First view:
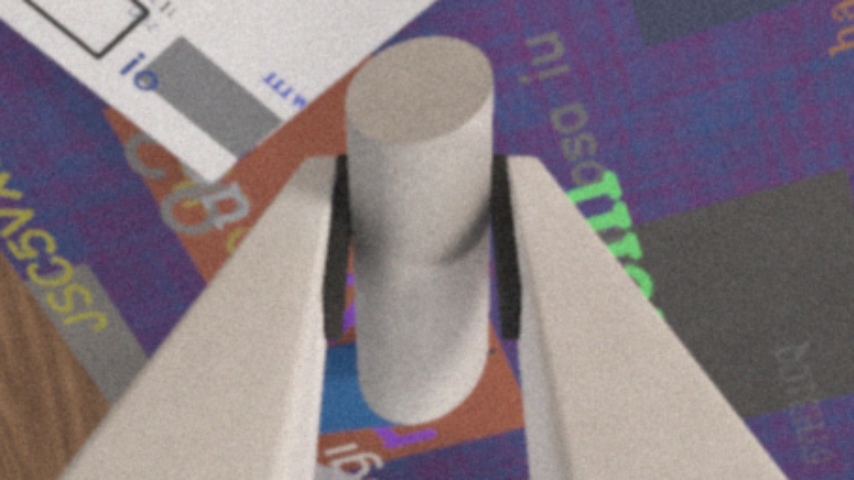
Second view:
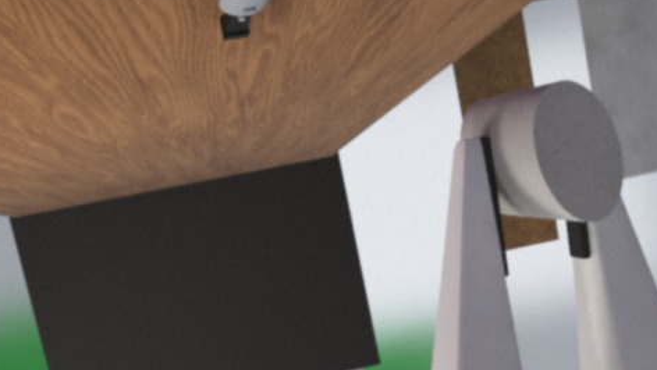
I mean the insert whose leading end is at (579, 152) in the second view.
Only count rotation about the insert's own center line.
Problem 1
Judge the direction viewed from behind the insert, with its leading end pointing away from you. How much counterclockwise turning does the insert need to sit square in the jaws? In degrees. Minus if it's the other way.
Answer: 12.6
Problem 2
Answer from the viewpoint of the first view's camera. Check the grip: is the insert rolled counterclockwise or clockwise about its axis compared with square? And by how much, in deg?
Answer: Clockwise, 12.6 deg
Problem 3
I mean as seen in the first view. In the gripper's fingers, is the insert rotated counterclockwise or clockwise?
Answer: Clockwise
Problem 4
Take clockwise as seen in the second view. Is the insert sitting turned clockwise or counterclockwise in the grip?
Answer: Counterclockwise
